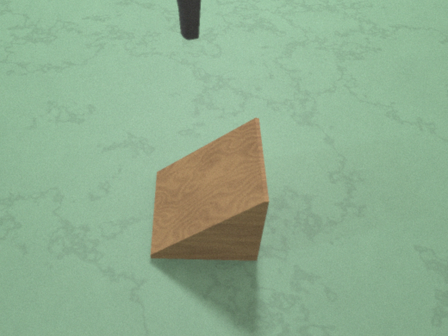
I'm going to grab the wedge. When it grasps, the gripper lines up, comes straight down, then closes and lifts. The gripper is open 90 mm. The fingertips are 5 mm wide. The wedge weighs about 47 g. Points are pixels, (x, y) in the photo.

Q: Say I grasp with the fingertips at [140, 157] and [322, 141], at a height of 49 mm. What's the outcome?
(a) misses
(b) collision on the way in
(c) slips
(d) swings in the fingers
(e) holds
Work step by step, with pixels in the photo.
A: Way in: clear.
Between the pads: nothing. They close 2 mm short of it.
Answer: a
